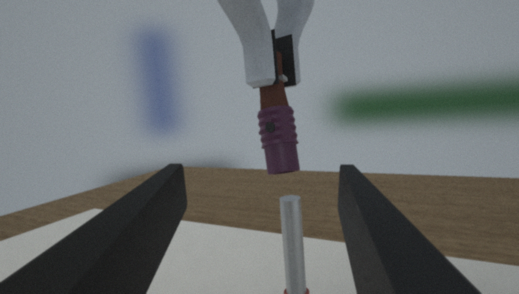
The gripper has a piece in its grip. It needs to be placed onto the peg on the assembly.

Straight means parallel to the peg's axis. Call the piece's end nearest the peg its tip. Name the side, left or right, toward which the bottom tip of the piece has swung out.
right
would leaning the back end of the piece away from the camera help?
no
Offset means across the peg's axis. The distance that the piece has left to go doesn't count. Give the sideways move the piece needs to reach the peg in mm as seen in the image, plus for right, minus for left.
+1.9 mm
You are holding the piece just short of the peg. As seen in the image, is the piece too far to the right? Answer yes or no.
No
